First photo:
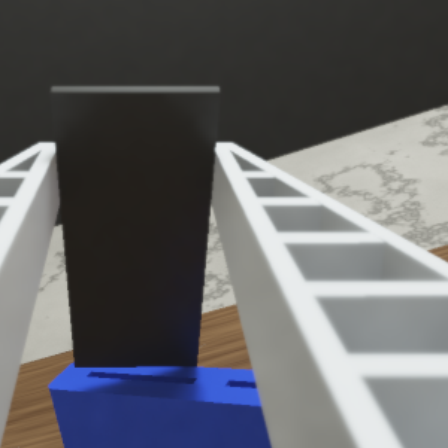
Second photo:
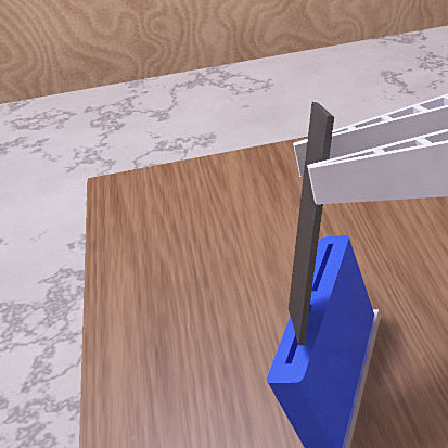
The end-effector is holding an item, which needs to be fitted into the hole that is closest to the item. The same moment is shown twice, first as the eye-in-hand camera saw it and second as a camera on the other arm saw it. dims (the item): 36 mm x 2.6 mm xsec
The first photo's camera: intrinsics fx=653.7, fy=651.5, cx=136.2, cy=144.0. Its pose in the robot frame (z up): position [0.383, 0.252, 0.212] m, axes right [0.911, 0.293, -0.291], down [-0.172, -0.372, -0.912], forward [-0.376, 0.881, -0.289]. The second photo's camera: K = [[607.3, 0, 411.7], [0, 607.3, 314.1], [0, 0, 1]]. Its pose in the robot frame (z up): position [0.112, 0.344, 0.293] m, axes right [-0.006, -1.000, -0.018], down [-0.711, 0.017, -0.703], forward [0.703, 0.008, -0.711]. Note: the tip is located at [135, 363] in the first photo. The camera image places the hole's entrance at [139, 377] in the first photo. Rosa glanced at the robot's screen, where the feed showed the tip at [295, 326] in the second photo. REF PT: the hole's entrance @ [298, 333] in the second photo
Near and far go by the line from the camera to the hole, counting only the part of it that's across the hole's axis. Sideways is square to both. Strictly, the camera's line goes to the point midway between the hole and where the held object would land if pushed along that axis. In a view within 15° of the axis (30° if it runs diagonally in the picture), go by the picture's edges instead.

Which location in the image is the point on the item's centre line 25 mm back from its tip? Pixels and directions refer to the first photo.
[135, 307]
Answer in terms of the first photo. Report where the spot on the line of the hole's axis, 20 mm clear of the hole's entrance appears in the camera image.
[124, 314]
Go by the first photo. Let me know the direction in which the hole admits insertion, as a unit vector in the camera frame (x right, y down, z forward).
[0.21, 0.97, 0.14]
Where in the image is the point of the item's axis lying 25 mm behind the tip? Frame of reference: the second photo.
[302, 274]
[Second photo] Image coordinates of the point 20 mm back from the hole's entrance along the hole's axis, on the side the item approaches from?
[284, 301]
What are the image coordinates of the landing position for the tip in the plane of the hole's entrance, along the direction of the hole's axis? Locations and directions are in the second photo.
[299, 333]
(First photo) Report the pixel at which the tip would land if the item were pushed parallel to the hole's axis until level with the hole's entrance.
[139, 377]
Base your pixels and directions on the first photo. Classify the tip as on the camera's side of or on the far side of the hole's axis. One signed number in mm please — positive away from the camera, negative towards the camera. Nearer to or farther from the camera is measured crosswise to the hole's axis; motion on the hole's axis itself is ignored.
0.0
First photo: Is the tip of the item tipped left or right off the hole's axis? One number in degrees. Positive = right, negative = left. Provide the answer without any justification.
-8
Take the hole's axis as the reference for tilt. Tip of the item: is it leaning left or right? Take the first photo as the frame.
Left.
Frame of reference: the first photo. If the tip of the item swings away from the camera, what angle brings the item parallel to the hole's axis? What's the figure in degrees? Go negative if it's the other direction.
-28
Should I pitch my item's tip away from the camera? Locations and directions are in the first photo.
No.
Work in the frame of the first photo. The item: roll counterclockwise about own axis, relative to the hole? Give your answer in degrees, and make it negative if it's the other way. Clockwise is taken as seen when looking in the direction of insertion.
25
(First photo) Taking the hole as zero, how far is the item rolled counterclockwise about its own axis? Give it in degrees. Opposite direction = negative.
25
